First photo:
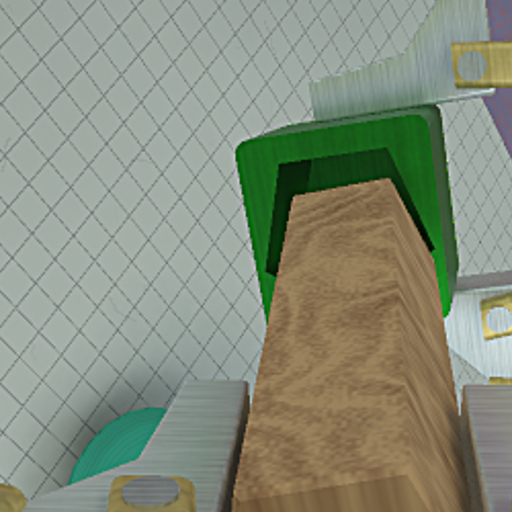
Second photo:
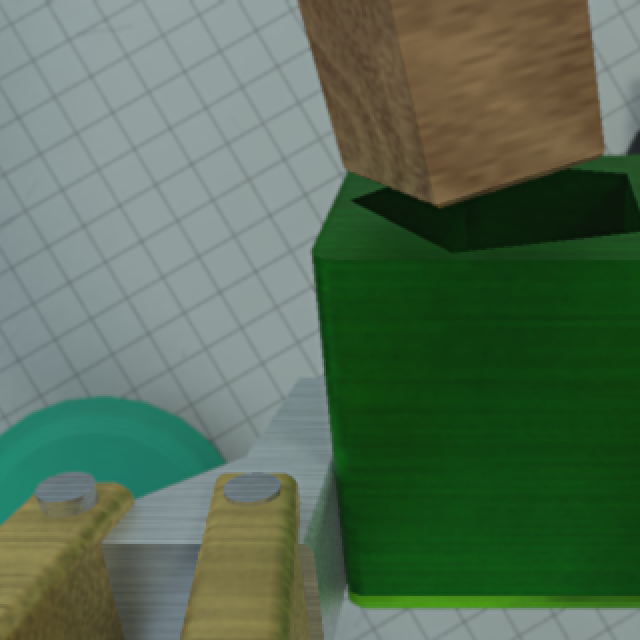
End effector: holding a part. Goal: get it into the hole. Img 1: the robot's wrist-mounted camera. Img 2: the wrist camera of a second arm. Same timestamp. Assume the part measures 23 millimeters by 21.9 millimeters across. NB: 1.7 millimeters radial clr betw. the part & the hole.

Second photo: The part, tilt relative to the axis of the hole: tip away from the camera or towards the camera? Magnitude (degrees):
Away, 5 degrees
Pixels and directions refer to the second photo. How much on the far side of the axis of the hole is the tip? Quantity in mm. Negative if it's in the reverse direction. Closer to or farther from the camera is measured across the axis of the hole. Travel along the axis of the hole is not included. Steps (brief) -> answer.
The second photo: tip at [483, 149], hole at [507, 200]
The first photo: tip at [354, 249], hole at [344, 232]
Let g be the gap along the axis, d the offset away from the second photo's camera, and s the offset to the right in the second photo
s ≈ -2.1 mm
In the second photo it looks 4.2 mm out along the axis: 0.95 g + 0.3 d = 4.2
In the first photo it looks 1.0 mm out along the axis: 0.21 g + 0.75 d - 0.63 s = 1.0
Solving: g = 5.0 mm, d = -1.8 mm
=> -1.8
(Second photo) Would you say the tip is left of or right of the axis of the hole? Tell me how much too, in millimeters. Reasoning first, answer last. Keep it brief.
Tip at [483, 149], hole at [507, 200]
Gap along the axis ≈ 4.9 mm
Pushed straight in, it lands at [484, 206]
Its miss has a component of 24.0 px left
Scale that way ≈ 11.29 px/mm
Offset = 24.0 / 11.29 = 2.1 mm
=> Left, 2.1 mm
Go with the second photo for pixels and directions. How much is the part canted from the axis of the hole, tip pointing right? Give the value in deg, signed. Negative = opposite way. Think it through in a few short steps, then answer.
Tip at [483, 149]
10 mm back along its center line: [460, 27]
If it were straight, that would be at [481, 22]
The difference has a component of 21.4 px left
At about 12.55 px/mm, that's 21.4 / 12.55 = 1.7 mm
Its tail end leans asin(1.7 / 10) = 10° that way, so its tip points right
=> 10
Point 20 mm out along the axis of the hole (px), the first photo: [324, 255]
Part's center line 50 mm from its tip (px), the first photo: [350, 401]
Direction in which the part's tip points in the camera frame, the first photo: [0.01, -0.51, 0.86]
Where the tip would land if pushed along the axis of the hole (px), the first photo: [358, 244]
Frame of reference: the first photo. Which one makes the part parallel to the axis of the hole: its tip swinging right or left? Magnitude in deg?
Right, 7 degrees
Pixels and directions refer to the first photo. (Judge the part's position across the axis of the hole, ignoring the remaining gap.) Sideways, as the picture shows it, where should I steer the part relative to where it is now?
Further left
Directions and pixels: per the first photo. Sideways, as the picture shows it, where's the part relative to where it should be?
Too far right
